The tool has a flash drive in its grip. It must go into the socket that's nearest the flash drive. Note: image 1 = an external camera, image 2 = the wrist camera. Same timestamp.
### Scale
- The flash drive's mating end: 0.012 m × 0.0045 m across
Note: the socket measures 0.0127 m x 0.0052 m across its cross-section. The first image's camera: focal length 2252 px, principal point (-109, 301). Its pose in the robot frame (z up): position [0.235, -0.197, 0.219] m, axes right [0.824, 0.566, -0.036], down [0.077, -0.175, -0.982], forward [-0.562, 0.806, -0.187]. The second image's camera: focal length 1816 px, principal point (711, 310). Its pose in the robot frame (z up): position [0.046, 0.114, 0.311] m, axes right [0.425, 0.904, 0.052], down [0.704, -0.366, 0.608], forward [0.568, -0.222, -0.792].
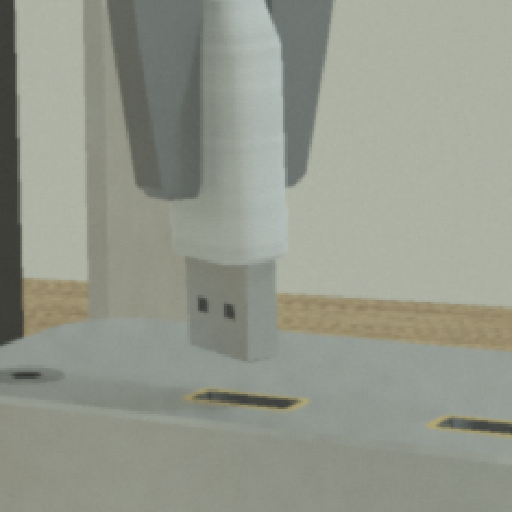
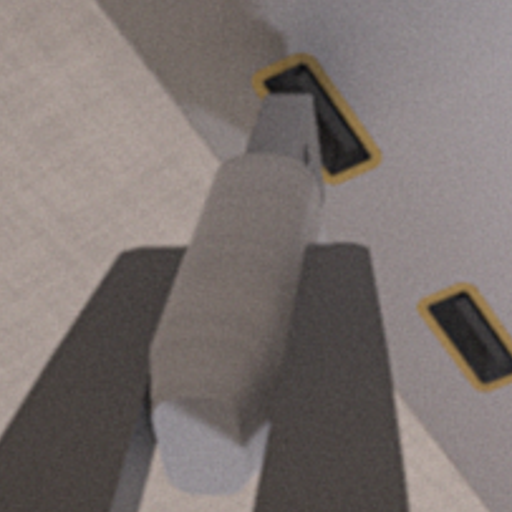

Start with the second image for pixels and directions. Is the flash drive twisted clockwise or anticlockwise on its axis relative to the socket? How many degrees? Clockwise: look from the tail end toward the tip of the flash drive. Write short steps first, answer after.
Across its tip, its midline runs from (272, 146) to (319, 147)
Matched to the socket, that would run from (276, 155) to (315, 138)
So it's rolled about 26° clockwise
=> clockwise, 26 degrees
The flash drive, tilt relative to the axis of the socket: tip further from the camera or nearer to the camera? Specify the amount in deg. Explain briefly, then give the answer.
If it were straight, the flash drive would be seen about 33° from end-on
It's seen about 35° from end-on
Its tail end leans 35 - 33 = 2° further from the camera, so its tip points nearer to the camera
=> nearer, 2 degrees
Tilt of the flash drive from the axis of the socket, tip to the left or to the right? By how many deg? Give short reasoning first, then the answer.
Tip at (295, 146)
30 mm back along its center line: (233, 344)
If it were straight, that would be at (249, 340)
The difference has a component of 14.2 px to the left
At about 12.41 px/mm, that's 14.2 / 12.41 = 1.1 mm
Its tail end leans asin(1.1 / 30) = 2° that way, so its tip points to the right
=> right, 2 degrees
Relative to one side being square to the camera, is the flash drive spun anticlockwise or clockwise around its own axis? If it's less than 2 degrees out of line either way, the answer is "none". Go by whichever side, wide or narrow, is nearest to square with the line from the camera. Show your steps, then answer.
Across its tip, its midline runs from (272, 146) to (319, 147)
Square to the camera, that would run from (272, 139) to (318, 154)
So it's rolled about 21° anticlockwise
=> anticlockwise
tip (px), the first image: (232, 351)
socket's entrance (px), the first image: (245, 399)
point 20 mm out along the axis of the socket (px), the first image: (244, 236)
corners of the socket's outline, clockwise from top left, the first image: (189, 399), (208, 390), (303, 400), (285, 409)
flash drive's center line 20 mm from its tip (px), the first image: (227, 187)
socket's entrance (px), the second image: (318, 120)
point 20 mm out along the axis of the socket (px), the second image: (291, 236)
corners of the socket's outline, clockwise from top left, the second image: (259, 80), (305, 59), (374, 158), (330, 177)
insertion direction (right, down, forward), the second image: [-0.05, -0.61, 0.79]
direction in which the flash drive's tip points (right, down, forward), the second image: [-0.01, -0.62, 0.79]
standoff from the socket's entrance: 6.1 mm
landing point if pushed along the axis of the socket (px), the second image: (303, 113)
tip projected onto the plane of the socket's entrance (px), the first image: (233, 400)
